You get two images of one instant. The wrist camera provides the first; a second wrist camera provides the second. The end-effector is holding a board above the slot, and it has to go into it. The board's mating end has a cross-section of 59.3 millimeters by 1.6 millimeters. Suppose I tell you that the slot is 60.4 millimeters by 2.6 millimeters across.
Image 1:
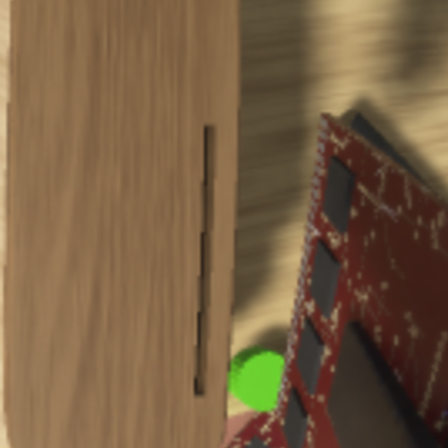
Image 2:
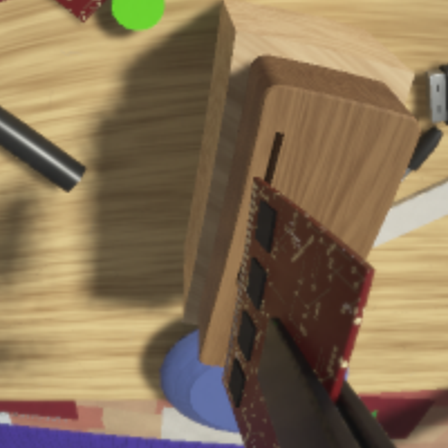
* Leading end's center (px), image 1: (302, 275)
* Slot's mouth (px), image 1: (206, 262)
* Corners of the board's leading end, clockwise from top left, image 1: (320, 117), (329, 118), (282, 409), (274, 409)
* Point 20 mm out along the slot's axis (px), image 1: (236, 269)
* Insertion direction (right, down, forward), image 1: [-0.13, -0.18, 0.98]
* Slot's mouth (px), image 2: (258, 217)
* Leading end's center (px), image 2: (240, 286)
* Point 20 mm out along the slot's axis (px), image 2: (264, 257)
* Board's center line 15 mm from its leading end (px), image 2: (256, 313)
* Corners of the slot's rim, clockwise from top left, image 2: (275, 132), (284, 133), (241, 286), (234, 285)
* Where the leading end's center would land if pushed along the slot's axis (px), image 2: (234, 214)
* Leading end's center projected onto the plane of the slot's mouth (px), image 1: (239, 262)
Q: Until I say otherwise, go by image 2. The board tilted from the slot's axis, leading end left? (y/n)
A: Yes
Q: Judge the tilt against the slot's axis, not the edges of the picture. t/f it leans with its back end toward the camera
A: true
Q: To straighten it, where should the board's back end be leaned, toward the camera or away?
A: It should be leaned away from the camera.
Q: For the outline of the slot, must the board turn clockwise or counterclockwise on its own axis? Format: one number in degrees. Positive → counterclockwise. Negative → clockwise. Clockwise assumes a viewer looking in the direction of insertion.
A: -1.3
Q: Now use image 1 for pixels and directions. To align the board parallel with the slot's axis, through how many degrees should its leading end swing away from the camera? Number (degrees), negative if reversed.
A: -4.0
